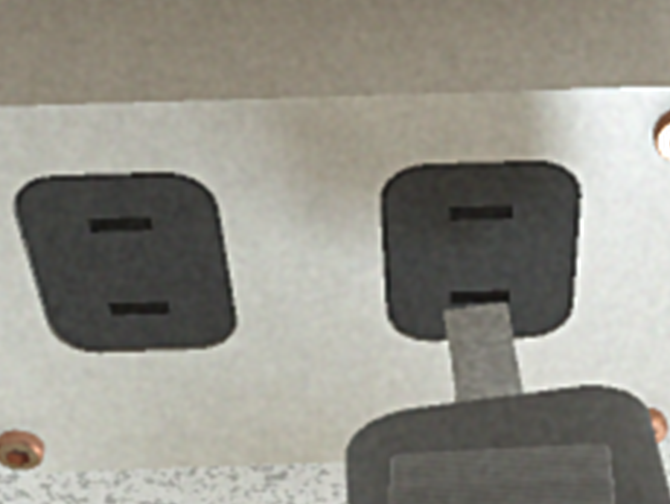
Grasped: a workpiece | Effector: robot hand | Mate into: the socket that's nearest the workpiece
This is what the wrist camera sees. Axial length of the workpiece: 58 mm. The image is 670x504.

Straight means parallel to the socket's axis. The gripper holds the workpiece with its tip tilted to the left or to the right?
The tip is tilted to the left.

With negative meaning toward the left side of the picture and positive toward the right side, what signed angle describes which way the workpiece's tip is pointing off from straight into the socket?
-4°

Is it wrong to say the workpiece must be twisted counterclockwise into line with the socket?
Yes

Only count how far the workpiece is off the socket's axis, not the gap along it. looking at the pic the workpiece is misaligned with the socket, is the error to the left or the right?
to the left

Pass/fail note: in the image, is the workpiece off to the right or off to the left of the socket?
Off to the left

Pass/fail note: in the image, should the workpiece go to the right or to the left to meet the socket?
To the right
